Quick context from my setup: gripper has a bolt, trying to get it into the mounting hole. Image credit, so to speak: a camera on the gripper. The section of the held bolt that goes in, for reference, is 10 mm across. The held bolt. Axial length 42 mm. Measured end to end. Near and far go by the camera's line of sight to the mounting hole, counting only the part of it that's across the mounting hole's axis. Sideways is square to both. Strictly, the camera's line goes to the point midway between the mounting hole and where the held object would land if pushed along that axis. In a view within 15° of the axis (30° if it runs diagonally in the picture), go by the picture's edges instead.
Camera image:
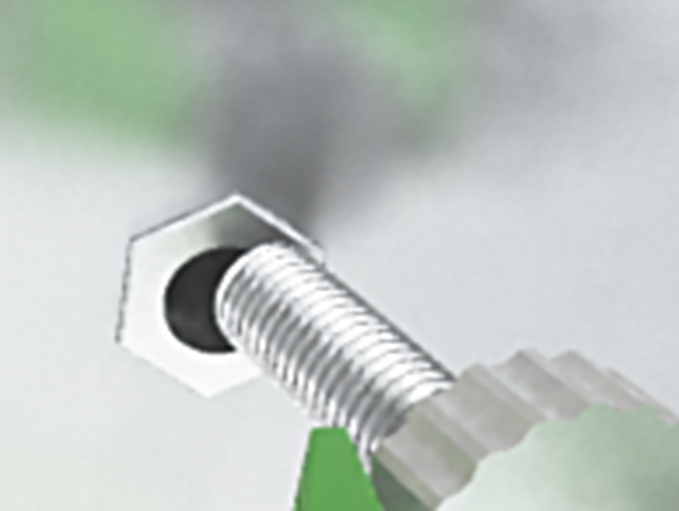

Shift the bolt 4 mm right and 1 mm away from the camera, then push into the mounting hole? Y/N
No. That move goes the wrong way. Tilt the bolt's rear end 15 degrees left and 9 degrees towards the camera, pivoting on its tip. Move the bolt 4 mm left and 1 mm away from the camera. Then push it straight in.
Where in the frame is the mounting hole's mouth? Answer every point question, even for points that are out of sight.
(222, 301)
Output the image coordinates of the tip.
(265, 293)
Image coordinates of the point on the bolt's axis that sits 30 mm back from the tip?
(459, 469)
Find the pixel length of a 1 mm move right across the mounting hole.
11.6
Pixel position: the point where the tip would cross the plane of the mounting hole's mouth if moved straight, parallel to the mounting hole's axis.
(259, 280)
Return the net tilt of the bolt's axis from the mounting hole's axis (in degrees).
17 degrees
